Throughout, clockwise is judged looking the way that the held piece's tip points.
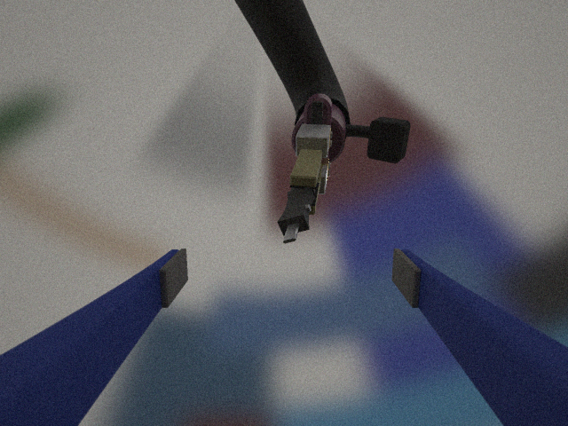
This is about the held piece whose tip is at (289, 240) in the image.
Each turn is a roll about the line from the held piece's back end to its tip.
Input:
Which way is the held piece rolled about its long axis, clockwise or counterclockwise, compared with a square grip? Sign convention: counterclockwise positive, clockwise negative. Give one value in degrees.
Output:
-22
